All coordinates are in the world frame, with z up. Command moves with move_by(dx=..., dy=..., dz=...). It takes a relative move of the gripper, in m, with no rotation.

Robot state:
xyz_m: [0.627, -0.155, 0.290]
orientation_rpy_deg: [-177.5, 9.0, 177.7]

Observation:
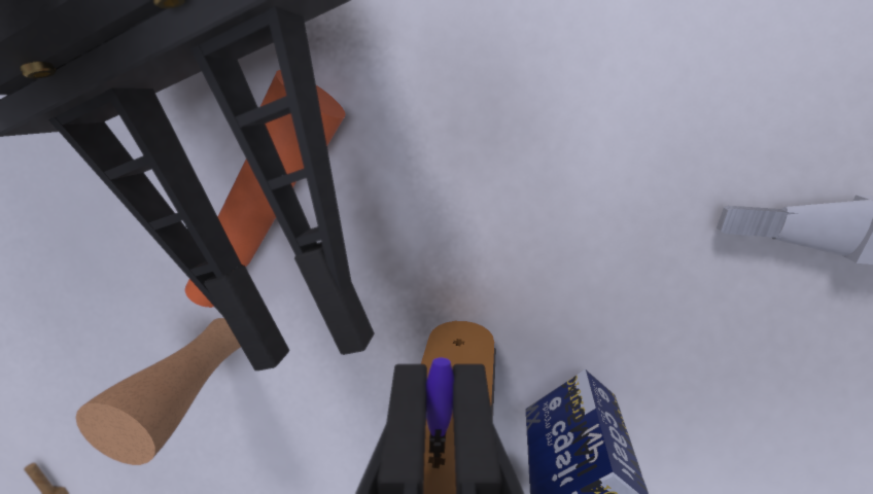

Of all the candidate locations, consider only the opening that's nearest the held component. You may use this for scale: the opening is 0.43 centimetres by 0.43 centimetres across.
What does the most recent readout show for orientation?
[-177.5, 9.0, 177.7]
